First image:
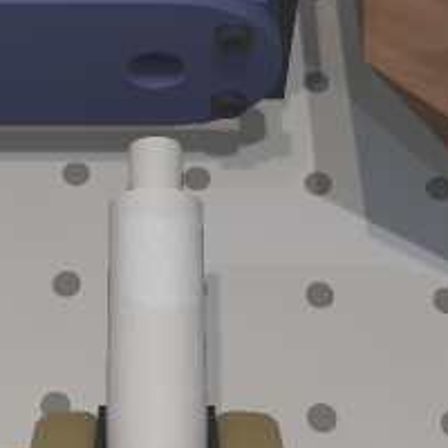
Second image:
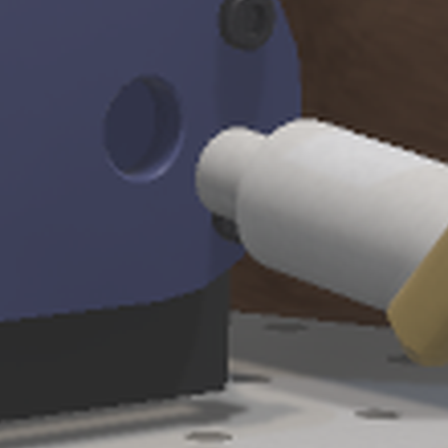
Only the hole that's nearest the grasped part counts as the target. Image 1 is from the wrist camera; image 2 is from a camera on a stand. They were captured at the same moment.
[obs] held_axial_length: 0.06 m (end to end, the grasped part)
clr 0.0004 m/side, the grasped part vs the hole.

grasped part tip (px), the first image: (155, 147)
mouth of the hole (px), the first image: (156, 70)
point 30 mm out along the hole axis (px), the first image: (156, 331)
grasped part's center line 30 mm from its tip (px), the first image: (156, 434)
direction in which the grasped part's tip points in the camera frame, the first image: [0.00, -0.89, 0.45]
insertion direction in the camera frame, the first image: [0.00, -0.84, 0.54]
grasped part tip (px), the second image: (228, 170)
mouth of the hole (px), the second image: (144, 128)
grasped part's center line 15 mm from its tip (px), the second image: (383, 226)
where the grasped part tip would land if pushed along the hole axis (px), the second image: (143, 152)
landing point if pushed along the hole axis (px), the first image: (155, 78)
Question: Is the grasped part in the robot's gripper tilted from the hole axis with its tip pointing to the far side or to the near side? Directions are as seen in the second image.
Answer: near side
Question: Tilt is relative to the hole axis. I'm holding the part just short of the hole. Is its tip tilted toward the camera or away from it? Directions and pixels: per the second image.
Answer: Toward the camera.
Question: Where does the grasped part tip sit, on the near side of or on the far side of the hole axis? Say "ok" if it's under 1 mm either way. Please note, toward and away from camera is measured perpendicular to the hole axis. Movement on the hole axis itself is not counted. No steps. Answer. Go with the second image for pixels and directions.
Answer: ok
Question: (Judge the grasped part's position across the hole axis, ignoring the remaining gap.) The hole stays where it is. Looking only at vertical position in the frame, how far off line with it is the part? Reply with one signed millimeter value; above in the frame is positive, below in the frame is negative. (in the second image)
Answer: -2 mm
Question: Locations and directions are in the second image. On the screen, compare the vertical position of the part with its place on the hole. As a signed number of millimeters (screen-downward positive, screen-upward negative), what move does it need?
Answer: -2 mm
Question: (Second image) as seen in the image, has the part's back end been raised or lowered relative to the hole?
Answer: it's been lowered.
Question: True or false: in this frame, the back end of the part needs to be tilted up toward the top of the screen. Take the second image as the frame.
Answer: True
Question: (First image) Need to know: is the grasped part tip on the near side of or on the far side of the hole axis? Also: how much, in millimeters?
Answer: far side, 2 mm
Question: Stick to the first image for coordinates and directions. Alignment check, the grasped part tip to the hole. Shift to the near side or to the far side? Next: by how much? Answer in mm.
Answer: near side, 2 mm
